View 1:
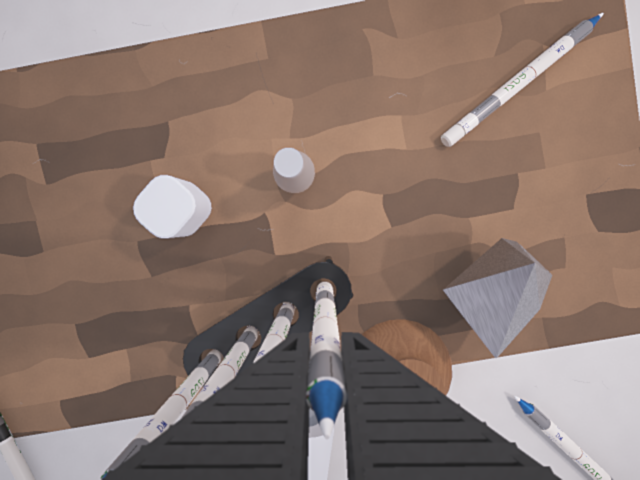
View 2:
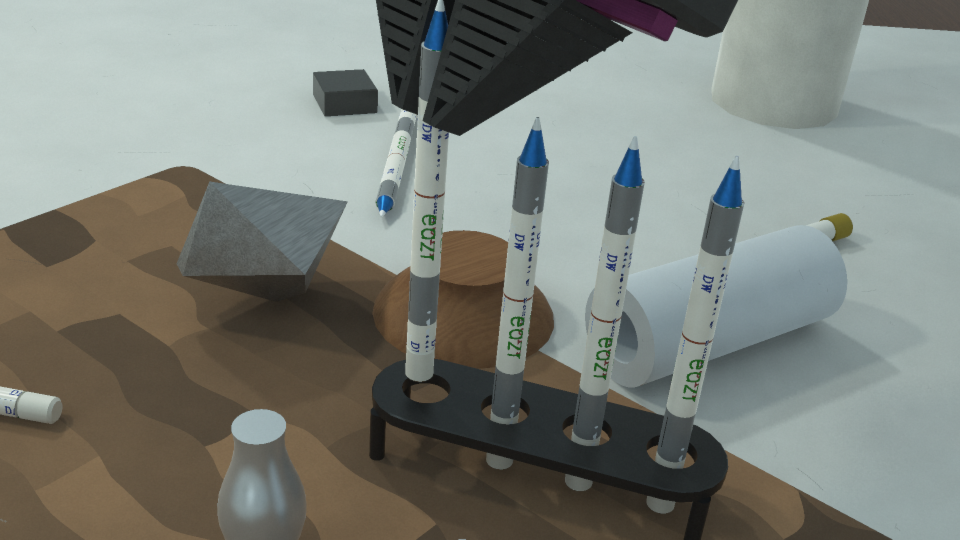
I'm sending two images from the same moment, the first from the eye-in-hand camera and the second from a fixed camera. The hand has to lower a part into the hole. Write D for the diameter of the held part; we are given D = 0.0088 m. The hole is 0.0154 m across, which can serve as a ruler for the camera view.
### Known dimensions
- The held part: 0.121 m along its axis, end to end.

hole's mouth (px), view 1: [323, 291]
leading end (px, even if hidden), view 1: [324, 289]
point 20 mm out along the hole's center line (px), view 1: [323, 300]
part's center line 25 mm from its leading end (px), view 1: [324, 300]
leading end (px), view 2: [419, 375]
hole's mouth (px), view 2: [426, 387]
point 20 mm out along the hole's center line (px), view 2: [429, 336]
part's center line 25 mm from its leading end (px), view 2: [422, 309]
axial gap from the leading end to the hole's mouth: 5.7 mm
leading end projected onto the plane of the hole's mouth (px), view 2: [418, 389]
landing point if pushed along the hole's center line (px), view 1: [324, 287]
